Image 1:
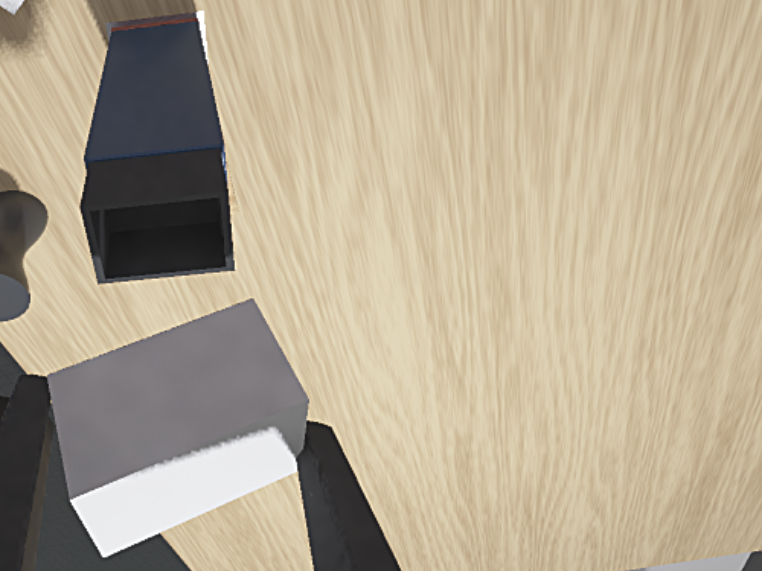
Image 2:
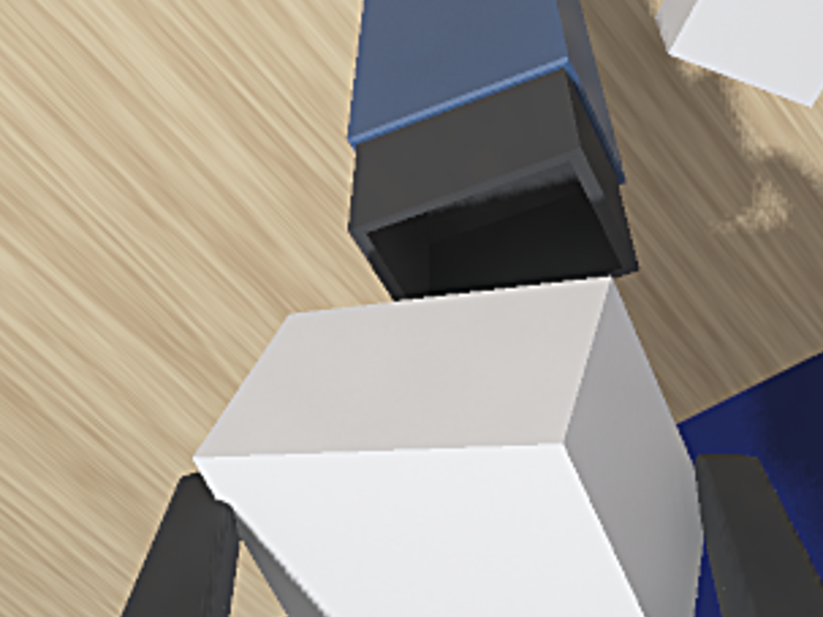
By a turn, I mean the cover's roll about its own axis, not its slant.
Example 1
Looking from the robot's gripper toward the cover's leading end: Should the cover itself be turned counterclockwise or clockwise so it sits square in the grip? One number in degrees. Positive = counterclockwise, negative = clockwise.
-22
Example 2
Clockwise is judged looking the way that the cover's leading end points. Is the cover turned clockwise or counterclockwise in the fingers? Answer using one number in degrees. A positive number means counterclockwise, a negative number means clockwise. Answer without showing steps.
22
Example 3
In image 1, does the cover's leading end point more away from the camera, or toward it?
Away
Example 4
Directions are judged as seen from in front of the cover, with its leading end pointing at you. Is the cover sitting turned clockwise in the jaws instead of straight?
Yes
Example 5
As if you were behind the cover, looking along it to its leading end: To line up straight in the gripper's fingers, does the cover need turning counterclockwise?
No
